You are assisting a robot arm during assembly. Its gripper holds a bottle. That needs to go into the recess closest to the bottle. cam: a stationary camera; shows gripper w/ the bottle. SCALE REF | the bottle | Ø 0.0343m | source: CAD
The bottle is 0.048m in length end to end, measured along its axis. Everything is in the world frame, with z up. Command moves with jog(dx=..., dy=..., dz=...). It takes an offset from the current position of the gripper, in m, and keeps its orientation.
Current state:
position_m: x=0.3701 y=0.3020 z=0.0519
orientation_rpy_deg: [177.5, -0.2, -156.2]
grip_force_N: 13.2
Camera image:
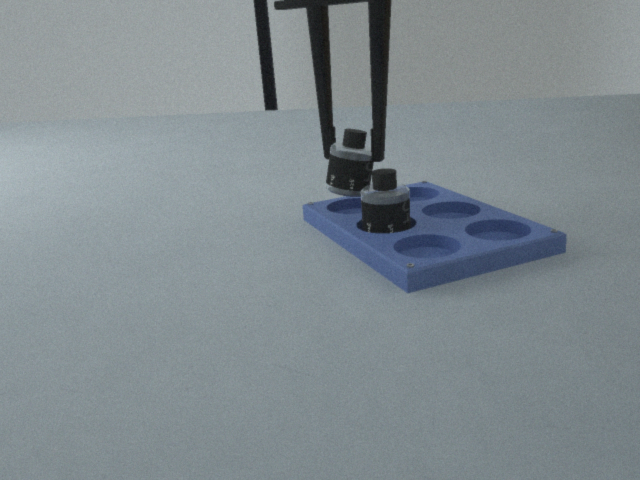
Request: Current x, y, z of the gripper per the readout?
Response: x=0.3701 y=0.3020 z=0.0519
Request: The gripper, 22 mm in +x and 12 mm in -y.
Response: jog(dx=0.0220, dy=-0.0120, dz=0.0000)
